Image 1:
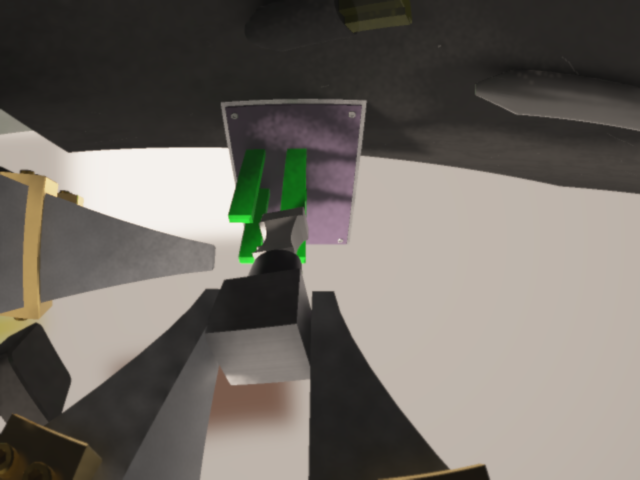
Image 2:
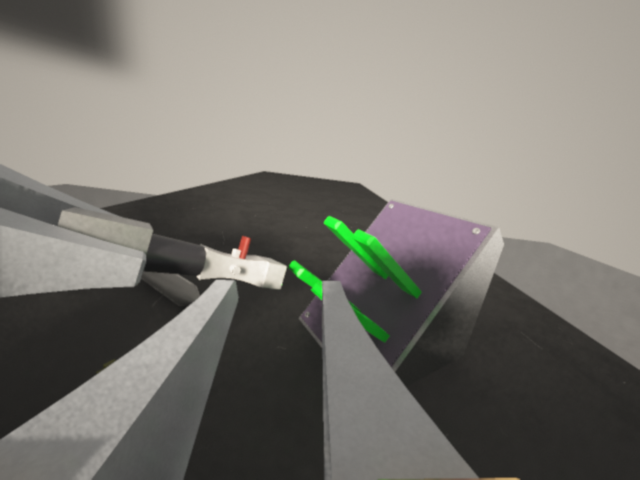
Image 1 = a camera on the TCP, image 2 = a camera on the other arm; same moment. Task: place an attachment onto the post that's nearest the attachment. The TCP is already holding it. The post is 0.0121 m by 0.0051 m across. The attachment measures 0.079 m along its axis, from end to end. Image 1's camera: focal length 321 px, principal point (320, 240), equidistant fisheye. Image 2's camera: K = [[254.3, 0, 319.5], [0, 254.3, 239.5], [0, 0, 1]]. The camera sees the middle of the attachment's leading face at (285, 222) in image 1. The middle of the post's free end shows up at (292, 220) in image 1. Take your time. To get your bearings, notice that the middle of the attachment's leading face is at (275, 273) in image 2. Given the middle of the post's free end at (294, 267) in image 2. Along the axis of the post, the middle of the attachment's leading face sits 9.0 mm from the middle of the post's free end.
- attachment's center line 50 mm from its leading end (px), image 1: (272, 288)
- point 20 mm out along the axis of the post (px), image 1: (290, 252)
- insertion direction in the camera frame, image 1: [-0.02, -0.74, 0.67]
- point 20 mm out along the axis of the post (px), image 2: (268, 248)
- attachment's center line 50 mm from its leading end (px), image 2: (163, 254)
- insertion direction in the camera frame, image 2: [0.59, 0.53, 0.60]
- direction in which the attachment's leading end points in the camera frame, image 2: [0.76, 0.22, 0.61]
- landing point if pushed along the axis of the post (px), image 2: (287, 281)
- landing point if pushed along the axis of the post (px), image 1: (286, 208)
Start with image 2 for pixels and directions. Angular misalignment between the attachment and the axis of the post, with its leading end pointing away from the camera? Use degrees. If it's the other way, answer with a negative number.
-1
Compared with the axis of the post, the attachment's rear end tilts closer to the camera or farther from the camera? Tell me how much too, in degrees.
farther, 1°
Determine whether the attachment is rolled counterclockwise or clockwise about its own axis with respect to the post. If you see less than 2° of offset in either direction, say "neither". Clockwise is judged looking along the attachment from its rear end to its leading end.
counterclockwise
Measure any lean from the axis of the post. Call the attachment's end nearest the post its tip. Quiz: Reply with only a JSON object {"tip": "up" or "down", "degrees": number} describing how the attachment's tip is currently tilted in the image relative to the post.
{"tip": "up", "degrees": 20}
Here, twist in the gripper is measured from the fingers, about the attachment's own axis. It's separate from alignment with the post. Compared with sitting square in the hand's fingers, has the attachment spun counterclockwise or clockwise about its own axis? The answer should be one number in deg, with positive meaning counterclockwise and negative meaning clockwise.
11
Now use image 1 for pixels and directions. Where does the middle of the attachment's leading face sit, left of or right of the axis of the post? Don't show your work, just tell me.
left
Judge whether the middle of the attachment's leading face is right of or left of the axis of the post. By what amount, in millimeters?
left, 3 mm
